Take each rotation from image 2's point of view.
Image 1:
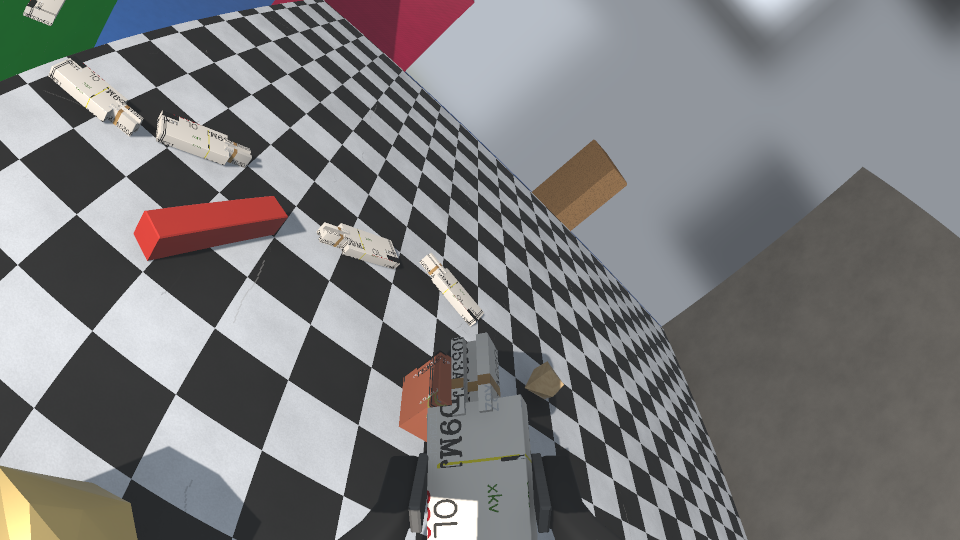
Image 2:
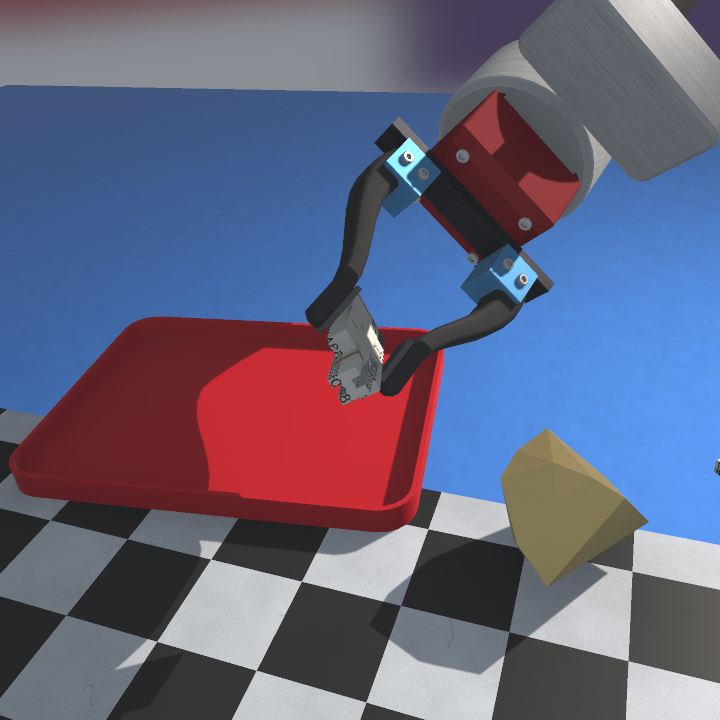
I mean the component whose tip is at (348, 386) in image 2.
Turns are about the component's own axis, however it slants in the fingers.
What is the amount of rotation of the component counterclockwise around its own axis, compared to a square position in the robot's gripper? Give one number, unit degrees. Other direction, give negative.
-17
